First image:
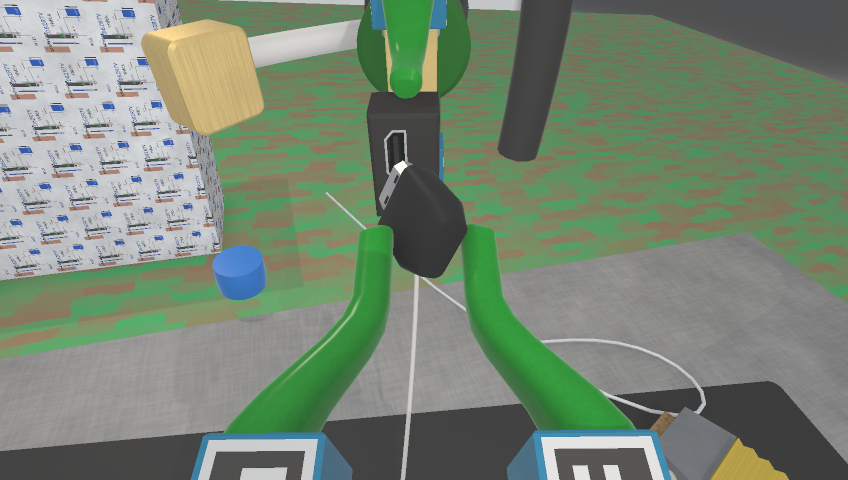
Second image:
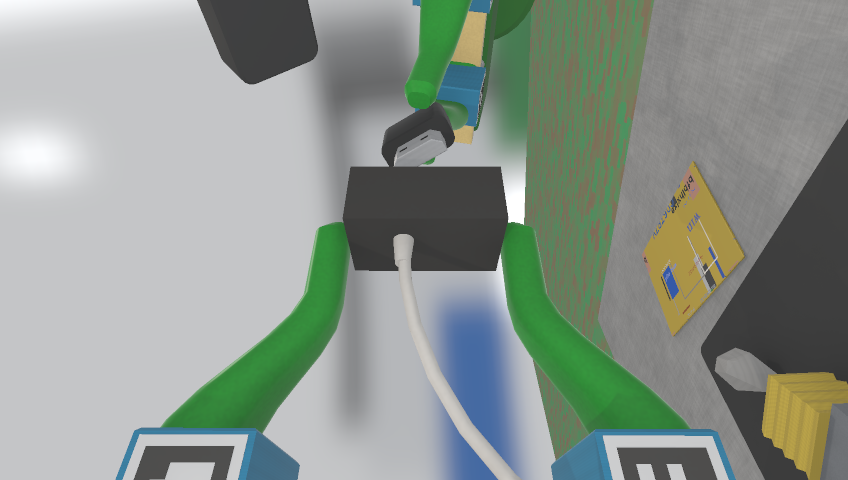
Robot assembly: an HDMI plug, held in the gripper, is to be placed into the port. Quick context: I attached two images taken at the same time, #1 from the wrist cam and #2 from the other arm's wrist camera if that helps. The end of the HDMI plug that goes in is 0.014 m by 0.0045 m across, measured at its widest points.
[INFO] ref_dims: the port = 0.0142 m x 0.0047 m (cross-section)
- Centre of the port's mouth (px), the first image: (396, 156)
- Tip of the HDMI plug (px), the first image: (393, 184)
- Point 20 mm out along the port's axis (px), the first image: (392, 197)
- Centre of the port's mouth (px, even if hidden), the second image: (405, 186)
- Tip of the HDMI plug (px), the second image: (418, 156)
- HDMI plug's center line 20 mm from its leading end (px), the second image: (417, 133)
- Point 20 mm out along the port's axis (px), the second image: (407, 131)
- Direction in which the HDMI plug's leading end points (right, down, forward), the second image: [0.03, 0.50, -0.87]
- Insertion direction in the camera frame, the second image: [0.00, 0.80, -0.60]
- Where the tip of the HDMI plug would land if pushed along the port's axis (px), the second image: (417, 184)
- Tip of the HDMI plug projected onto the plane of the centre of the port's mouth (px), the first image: (394, 165)
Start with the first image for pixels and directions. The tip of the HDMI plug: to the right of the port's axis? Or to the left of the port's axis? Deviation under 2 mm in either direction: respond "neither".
neither
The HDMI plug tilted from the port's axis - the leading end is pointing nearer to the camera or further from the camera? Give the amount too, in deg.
Further, 5 degrees
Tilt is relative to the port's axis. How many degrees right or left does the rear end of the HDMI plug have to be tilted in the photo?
23° left.
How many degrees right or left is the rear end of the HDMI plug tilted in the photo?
23° right.
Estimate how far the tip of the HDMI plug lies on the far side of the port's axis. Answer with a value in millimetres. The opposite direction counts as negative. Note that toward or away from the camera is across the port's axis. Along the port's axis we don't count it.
3
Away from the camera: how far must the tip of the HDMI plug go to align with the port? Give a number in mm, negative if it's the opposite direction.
-3
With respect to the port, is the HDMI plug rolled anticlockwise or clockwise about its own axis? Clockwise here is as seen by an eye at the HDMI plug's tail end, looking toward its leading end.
Clockwise
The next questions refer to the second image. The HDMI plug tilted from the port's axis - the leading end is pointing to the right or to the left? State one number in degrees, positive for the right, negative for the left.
1
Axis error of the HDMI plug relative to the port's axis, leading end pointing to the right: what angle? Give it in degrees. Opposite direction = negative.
1
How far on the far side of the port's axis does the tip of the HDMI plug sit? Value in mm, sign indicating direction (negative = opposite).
-1
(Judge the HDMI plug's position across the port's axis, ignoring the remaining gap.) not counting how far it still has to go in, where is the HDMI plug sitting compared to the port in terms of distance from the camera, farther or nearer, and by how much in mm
nearer, 1 mm
